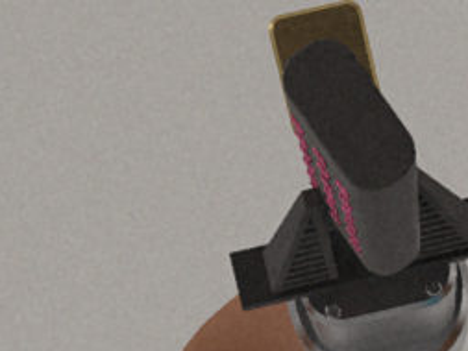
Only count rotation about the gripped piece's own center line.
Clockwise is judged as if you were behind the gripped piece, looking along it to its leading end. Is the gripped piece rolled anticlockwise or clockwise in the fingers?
clockwise
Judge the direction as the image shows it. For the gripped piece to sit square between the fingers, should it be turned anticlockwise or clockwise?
clockwise
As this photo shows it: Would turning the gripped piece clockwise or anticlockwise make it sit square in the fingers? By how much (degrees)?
clockwise, 22°
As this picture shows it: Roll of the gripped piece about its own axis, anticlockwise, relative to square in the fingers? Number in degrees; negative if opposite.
22
